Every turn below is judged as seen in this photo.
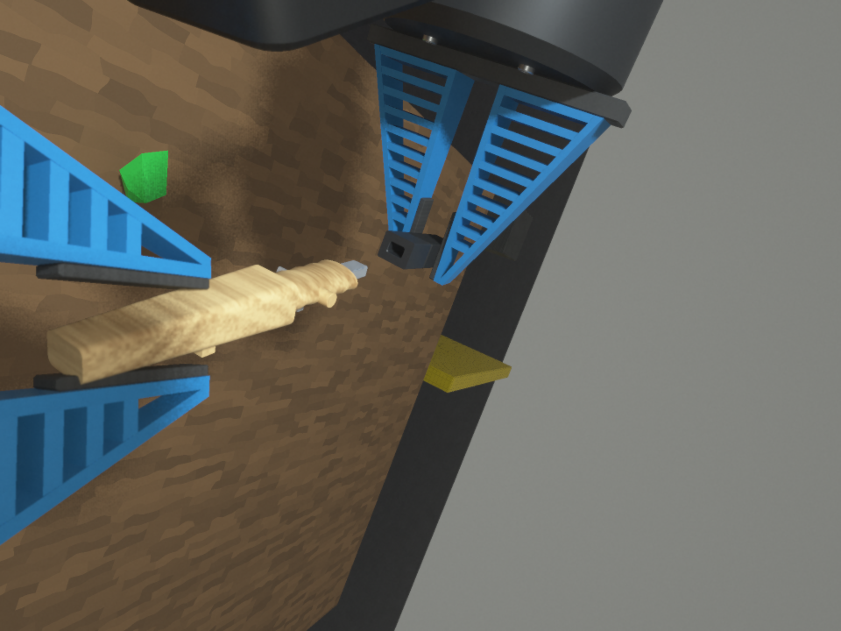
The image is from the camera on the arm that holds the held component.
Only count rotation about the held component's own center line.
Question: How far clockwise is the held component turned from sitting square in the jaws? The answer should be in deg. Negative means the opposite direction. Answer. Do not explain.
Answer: 25.1
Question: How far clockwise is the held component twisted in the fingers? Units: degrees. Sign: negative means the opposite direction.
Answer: 25.1
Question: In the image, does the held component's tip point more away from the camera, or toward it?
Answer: Away
